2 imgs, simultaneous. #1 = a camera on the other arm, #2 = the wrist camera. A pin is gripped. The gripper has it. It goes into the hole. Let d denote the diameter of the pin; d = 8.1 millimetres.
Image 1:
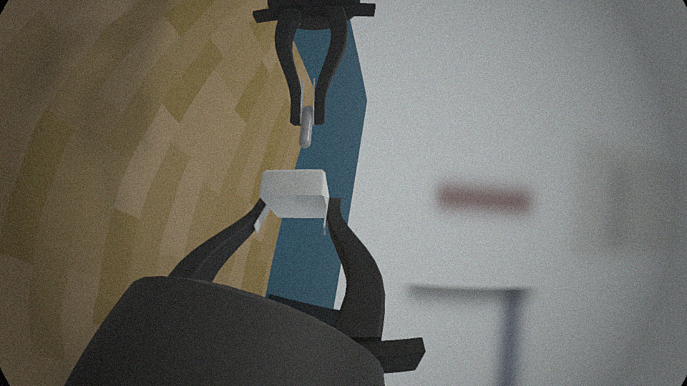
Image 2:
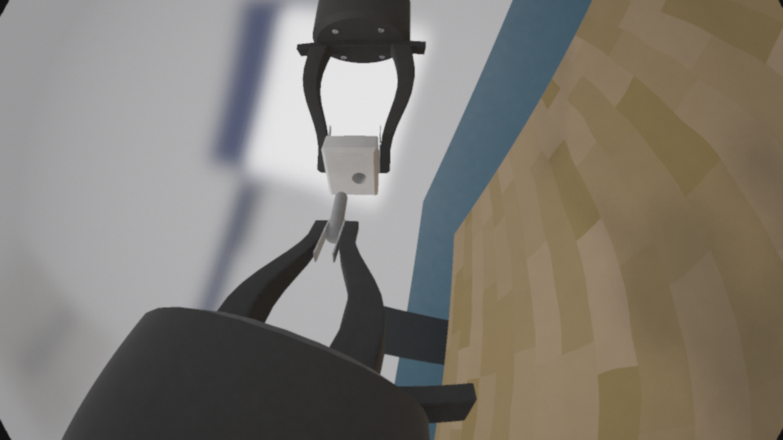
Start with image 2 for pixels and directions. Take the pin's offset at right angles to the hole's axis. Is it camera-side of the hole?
Yes.
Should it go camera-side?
No.
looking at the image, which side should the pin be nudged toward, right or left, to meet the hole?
right
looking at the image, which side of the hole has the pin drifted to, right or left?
left
